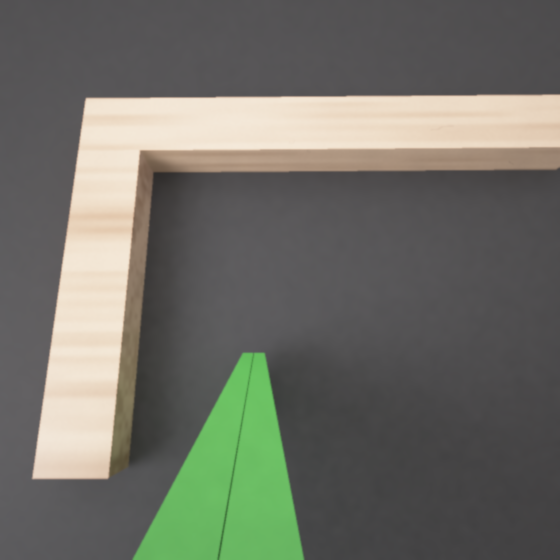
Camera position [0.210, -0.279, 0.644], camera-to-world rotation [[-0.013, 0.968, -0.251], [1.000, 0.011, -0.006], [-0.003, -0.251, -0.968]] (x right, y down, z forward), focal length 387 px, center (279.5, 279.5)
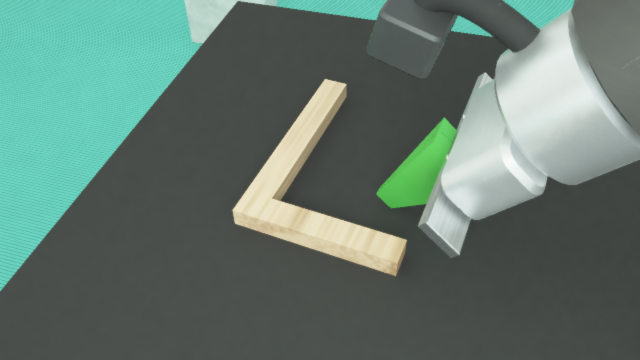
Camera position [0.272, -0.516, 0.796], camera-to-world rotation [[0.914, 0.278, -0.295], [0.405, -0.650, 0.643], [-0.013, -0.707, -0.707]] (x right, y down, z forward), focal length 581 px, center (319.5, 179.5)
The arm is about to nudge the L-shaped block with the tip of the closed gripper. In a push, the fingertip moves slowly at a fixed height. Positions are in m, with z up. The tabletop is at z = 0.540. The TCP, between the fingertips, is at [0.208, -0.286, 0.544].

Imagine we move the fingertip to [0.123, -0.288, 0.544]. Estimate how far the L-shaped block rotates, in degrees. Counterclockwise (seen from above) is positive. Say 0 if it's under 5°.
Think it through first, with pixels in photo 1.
The push goes from [254, 371] to [254, 86].
In photo 1, it goes mostly up.
The center of mass is at [250, 192].
The push's line passes through the center of mass.
Pushing up, through the center of mass, slides it with almost no turn.
Answer: 0
